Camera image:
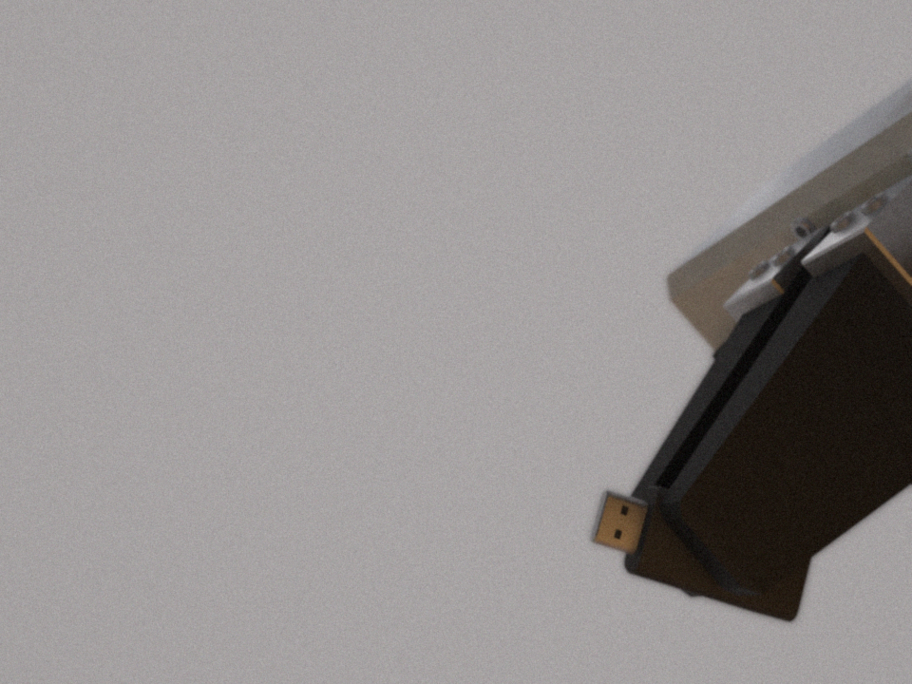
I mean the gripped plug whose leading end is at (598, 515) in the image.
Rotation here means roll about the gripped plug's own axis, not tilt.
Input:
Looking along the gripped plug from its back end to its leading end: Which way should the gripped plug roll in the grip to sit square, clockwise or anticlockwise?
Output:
clockwise
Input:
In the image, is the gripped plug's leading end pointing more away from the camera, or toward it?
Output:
toward
